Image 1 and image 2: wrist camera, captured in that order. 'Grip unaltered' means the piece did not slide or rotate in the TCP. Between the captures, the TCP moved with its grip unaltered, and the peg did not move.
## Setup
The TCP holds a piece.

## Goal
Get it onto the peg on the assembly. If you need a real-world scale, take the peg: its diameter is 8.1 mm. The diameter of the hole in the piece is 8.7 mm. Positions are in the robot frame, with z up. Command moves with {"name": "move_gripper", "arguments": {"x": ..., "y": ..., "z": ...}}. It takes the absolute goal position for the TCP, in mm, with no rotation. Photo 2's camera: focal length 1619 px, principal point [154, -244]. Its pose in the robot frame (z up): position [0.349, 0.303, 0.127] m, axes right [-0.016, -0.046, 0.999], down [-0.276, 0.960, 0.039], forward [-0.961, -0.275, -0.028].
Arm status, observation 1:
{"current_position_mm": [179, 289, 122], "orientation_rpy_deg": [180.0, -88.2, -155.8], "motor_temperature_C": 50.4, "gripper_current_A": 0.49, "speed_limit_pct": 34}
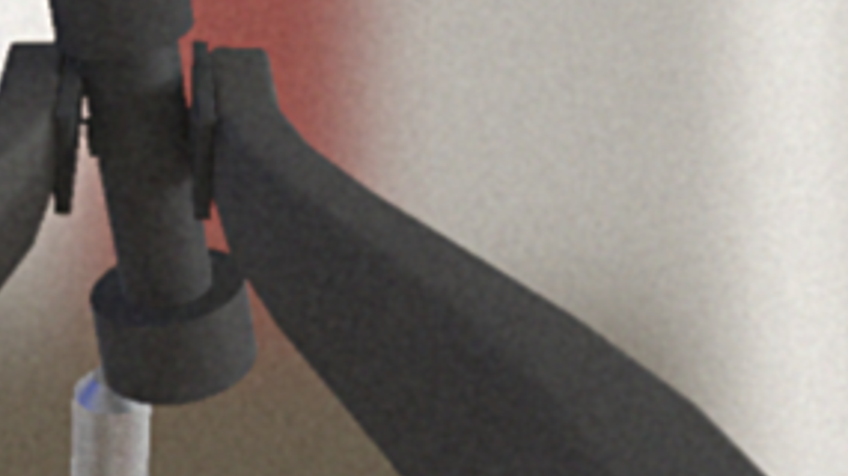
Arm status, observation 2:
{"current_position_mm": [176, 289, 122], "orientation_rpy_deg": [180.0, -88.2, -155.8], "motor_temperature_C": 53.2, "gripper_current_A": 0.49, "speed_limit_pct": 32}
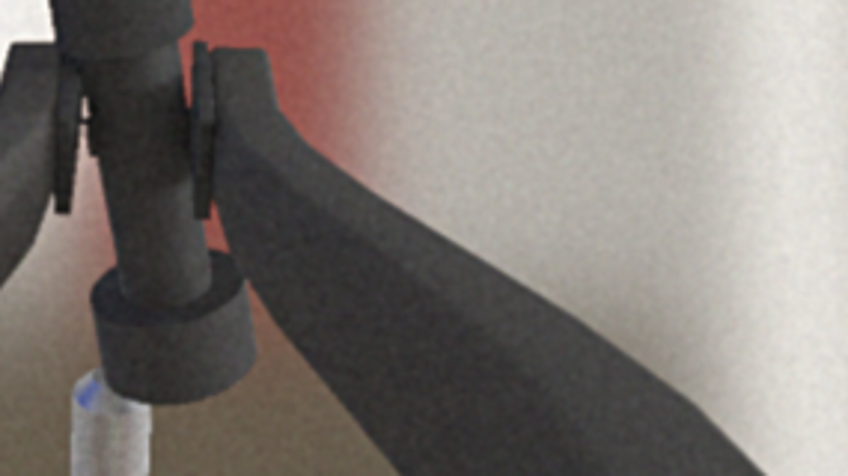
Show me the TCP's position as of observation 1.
[179, 289, 122]

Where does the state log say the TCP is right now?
[176, 289, 122]

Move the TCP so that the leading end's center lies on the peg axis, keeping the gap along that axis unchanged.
{"name": "move_gripper", "arguments": {"x": 176, "y": 289, "z": 115}}
